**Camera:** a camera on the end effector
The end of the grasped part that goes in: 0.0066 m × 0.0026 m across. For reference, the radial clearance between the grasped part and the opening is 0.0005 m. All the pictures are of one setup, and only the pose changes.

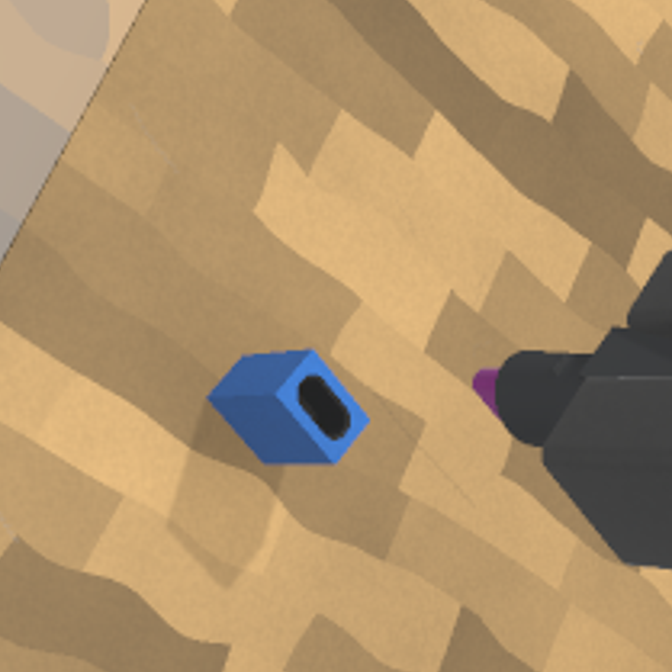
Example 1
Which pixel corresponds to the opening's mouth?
(324,407)

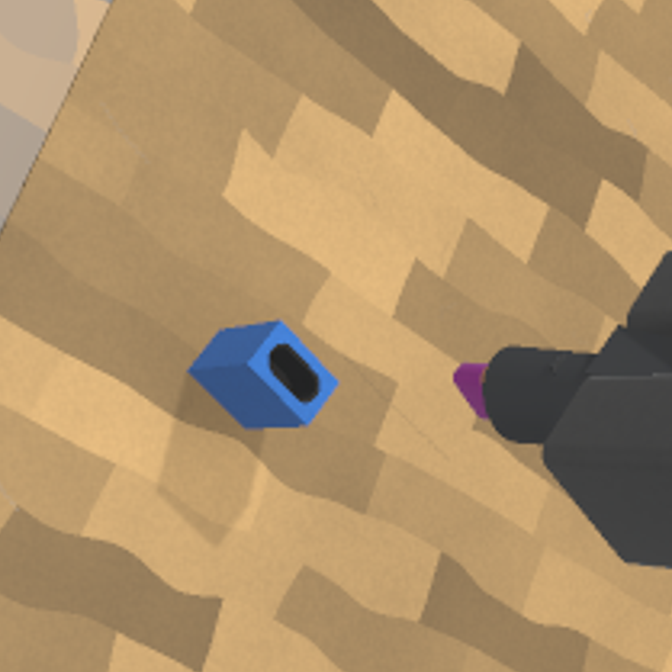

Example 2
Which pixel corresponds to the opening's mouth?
(294,373)

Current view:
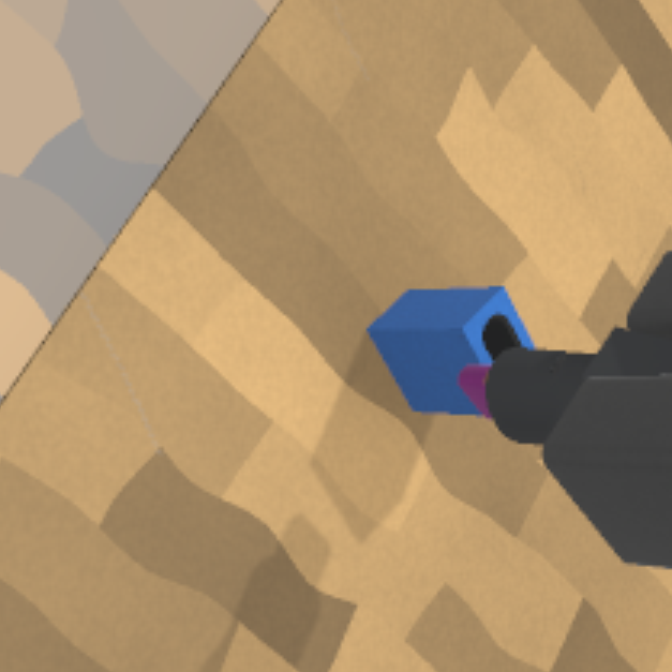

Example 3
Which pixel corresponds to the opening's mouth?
(506,352)

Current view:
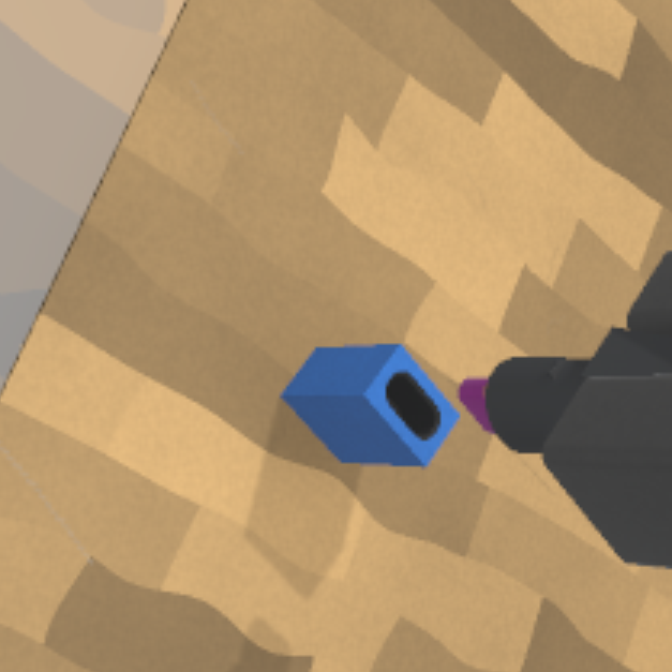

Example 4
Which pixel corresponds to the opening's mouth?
(413,405)

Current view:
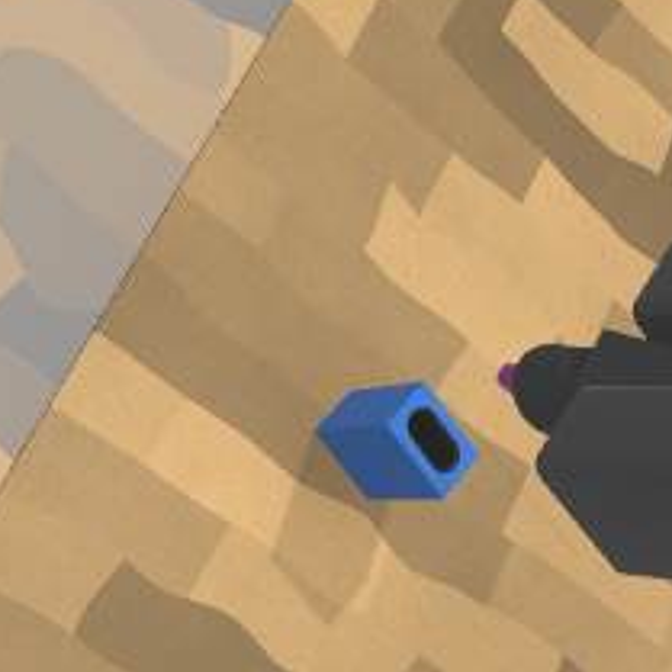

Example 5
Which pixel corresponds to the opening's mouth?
(433,440)

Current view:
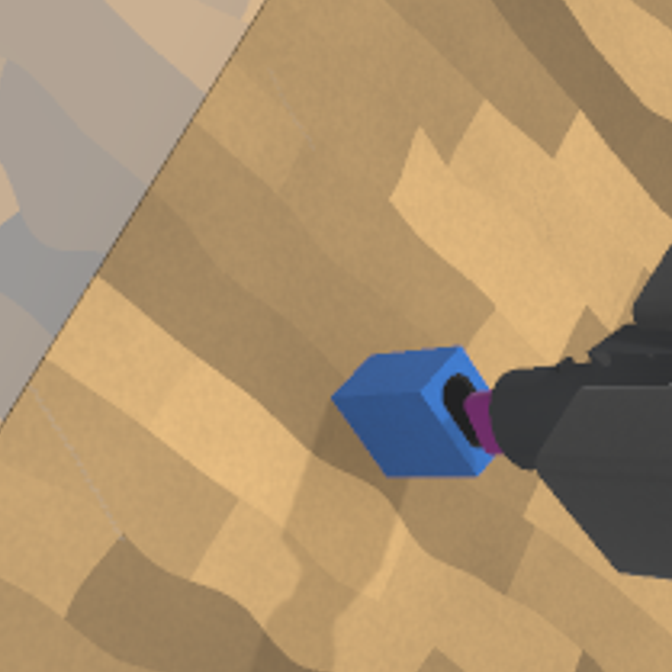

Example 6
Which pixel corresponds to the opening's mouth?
(469,411)

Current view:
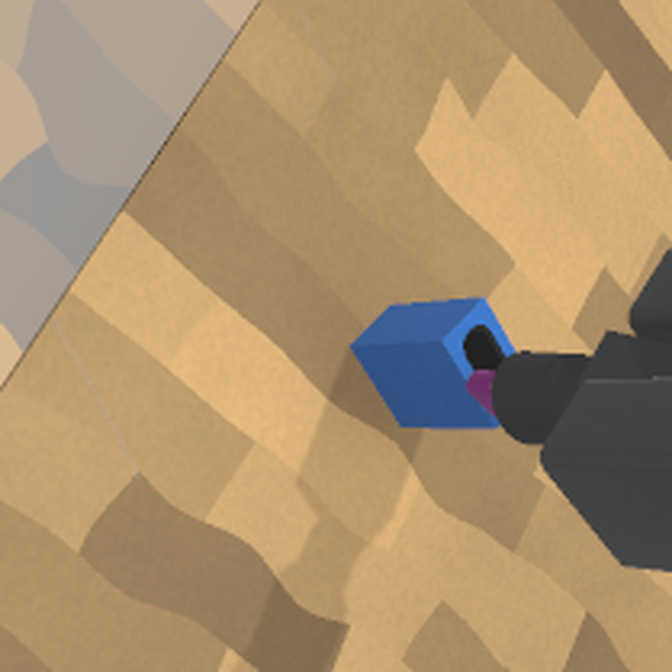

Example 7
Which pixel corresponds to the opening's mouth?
(489,363)

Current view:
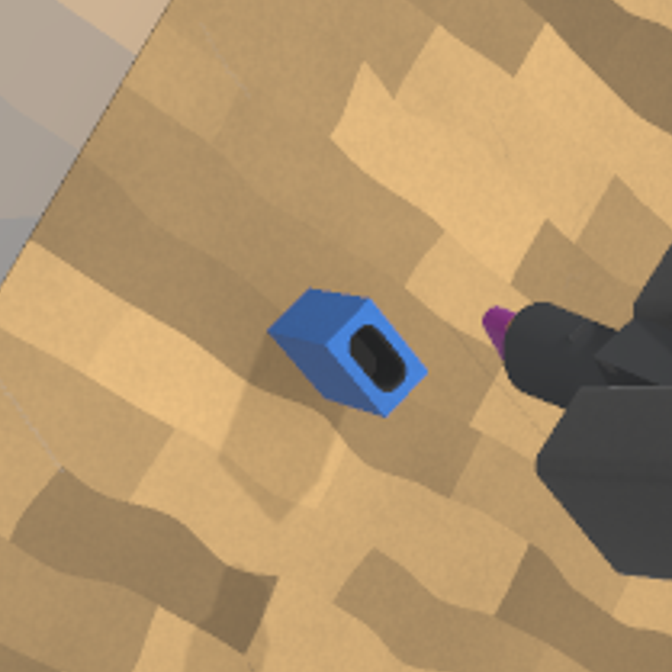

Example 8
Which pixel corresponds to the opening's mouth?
(378,358)
